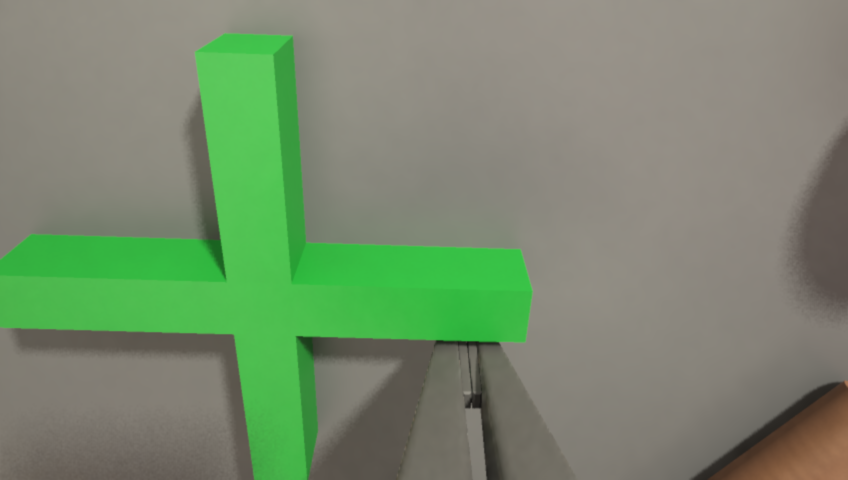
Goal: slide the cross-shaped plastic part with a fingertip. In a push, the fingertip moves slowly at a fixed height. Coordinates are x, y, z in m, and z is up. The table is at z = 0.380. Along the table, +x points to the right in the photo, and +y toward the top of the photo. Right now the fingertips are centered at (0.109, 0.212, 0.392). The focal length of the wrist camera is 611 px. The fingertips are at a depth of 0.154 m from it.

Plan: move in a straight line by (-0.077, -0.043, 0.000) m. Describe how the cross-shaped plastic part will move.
It slides, and turns clockwise by about 30° (seen from above).

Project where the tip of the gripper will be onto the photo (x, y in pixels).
(191, 464)

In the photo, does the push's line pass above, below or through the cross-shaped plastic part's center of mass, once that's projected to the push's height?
Below it

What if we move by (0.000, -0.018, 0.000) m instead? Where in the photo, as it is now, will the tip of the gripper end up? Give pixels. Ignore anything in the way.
(464, 398)
